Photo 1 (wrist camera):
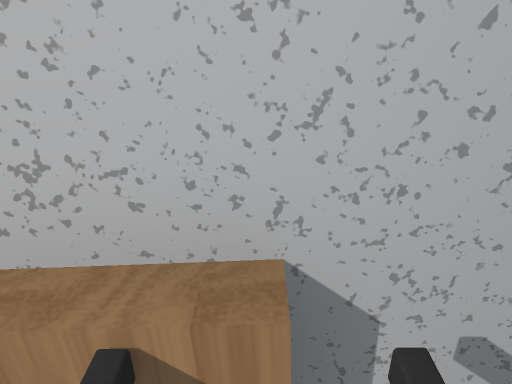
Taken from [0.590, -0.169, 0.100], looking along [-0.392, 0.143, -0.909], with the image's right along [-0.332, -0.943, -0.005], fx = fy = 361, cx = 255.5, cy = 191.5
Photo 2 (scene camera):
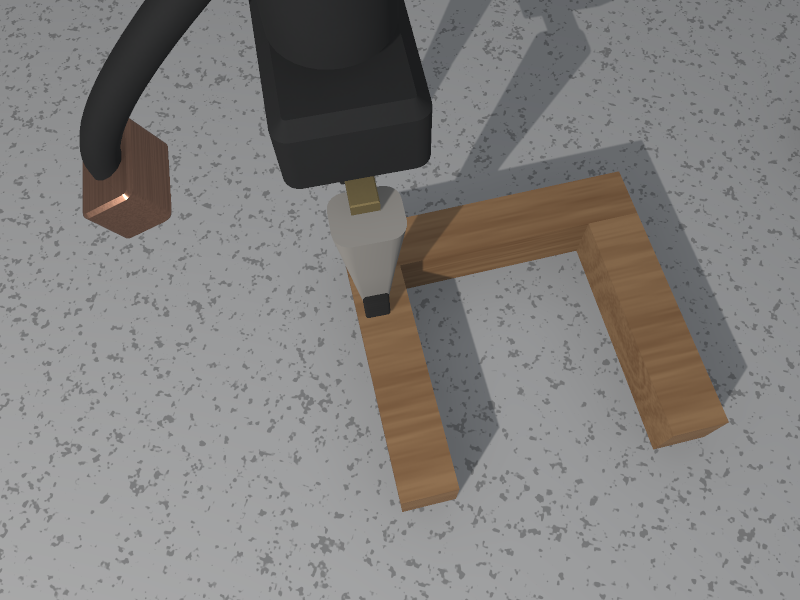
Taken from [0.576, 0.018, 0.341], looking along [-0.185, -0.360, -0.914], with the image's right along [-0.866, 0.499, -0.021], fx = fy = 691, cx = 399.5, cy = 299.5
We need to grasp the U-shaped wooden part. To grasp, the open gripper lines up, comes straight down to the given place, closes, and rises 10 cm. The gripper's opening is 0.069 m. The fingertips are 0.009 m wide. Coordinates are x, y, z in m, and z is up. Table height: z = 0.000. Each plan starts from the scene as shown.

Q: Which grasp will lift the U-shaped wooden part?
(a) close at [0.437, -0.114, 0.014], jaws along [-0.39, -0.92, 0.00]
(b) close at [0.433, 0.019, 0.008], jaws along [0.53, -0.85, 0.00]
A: (a)
